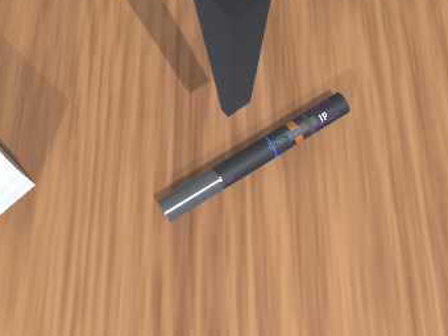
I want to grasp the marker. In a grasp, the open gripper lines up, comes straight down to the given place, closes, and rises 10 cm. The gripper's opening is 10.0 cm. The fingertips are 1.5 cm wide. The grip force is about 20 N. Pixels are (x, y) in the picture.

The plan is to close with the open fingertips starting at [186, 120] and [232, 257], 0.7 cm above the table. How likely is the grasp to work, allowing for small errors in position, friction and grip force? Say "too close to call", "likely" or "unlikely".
likely
